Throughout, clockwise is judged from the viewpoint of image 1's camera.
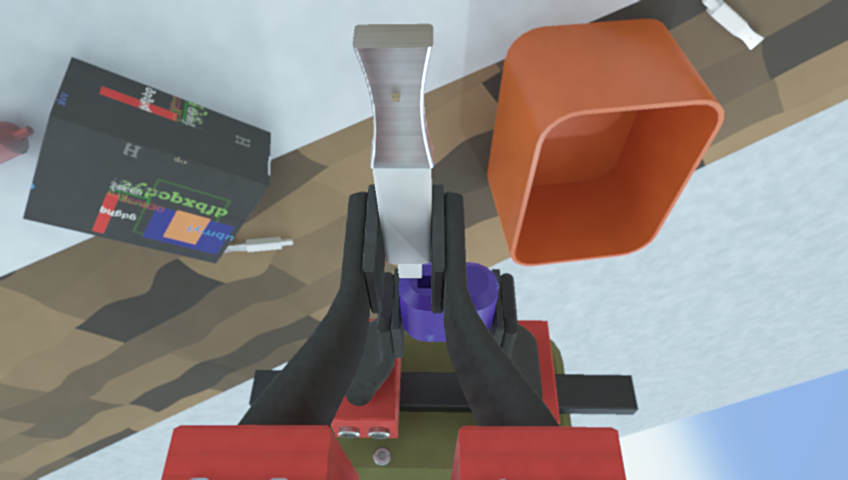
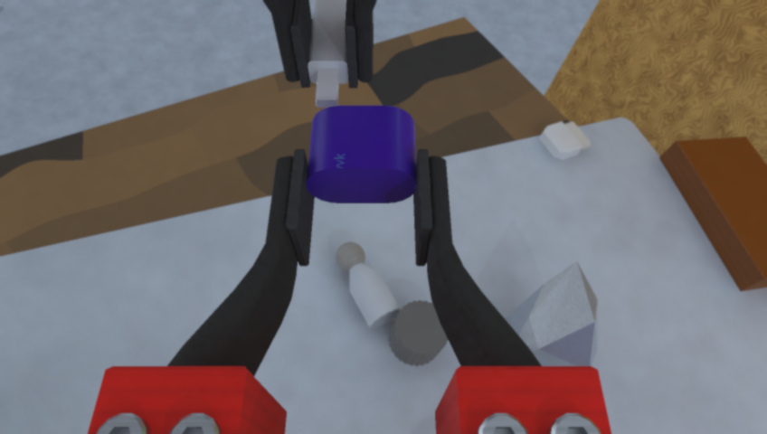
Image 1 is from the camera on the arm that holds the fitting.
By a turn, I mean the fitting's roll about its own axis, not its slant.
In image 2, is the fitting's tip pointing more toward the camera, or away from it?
toward

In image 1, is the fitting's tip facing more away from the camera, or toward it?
away

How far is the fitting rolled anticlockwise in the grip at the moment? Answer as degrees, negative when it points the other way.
0

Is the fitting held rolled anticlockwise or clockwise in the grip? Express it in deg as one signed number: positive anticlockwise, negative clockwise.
0
